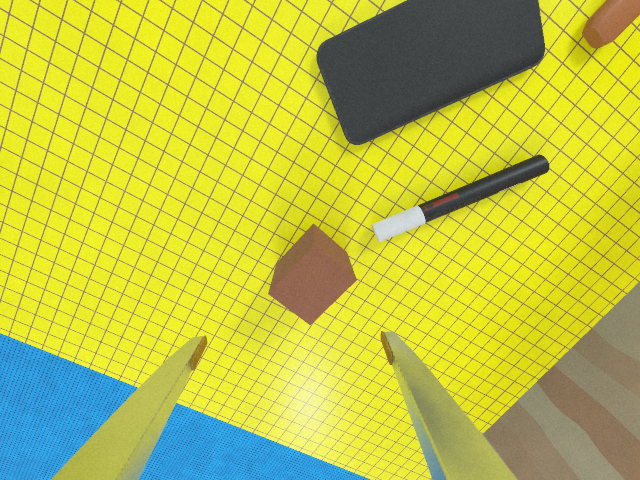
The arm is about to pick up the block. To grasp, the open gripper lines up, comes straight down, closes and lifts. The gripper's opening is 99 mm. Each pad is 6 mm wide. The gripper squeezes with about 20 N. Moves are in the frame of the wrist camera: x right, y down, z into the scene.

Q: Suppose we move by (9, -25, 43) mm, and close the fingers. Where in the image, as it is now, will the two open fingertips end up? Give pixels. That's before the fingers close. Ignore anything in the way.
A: (243, 283) and (380, 281)

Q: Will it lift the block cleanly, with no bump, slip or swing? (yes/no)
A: yes

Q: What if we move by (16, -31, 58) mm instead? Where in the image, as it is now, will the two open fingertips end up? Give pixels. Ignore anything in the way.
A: (257, 272) and (385, 270)

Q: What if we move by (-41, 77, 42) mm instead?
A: (173, 426) and (312, 421)

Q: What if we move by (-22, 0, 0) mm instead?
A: (168, 339) and (342, 335)

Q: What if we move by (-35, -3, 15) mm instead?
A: (160, 326) and (320, 323)

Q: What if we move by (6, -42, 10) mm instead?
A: (224, 263) and (387, 260)

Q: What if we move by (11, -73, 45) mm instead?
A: (246, 216) and (381, 215)

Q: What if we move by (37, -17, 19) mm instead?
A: (276, 302) and (431, 299)

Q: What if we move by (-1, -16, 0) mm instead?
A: (205, 310) and (378, 306)
